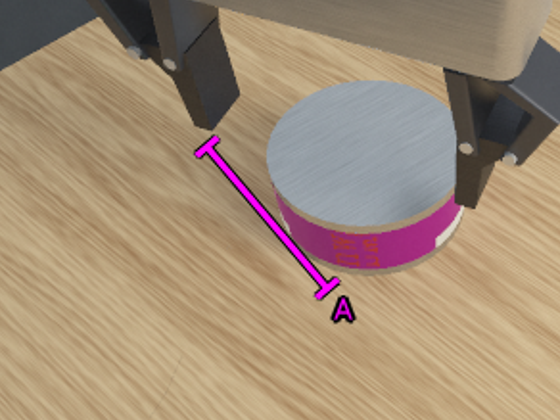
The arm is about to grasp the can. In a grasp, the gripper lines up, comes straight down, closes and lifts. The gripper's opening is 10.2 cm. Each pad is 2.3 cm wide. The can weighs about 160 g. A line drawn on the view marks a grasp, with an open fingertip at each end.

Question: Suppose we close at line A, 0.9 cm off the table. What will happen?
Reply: A finger catches its edge, and pushes it aside.
